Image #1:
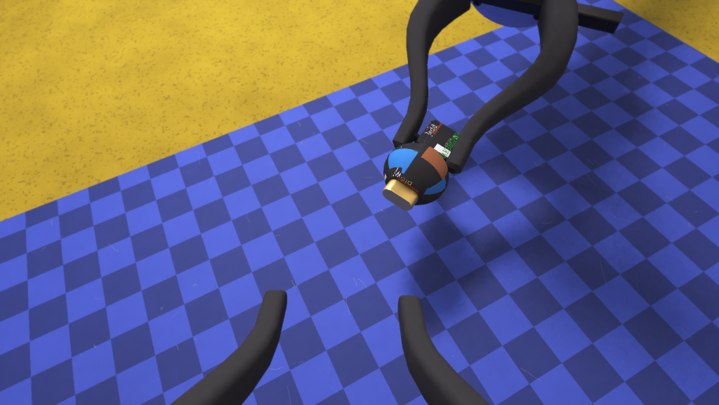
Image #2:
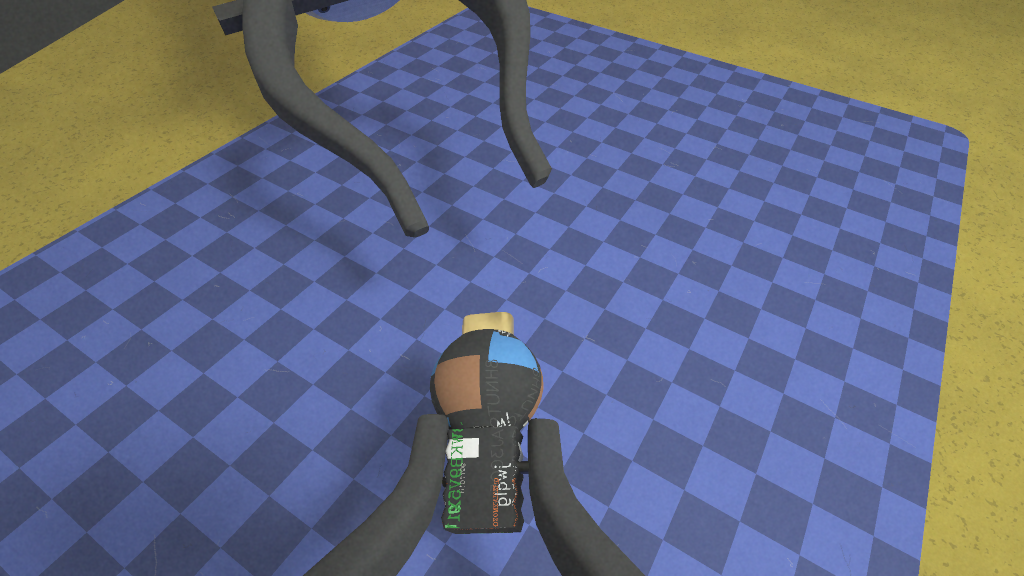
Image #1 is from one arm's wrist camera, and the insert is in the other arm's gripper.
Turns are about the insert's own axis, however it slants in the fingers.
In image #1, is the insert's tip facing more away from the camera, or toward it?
toward
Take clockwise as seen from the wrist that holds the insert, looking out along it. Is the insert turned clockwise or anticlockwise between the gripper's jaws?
anticlockwise
